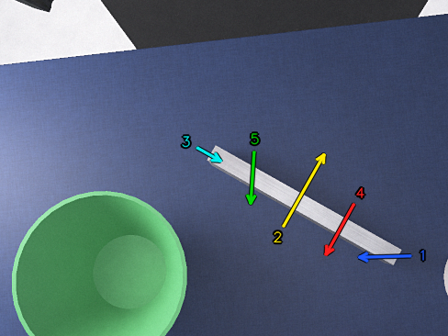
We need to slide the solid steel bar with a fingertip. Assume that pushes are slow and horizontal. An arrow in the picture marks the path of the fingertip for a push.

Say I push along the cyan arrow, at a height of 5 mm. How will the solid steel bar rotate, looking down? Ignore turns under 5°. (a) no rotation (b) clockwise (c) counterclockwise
a
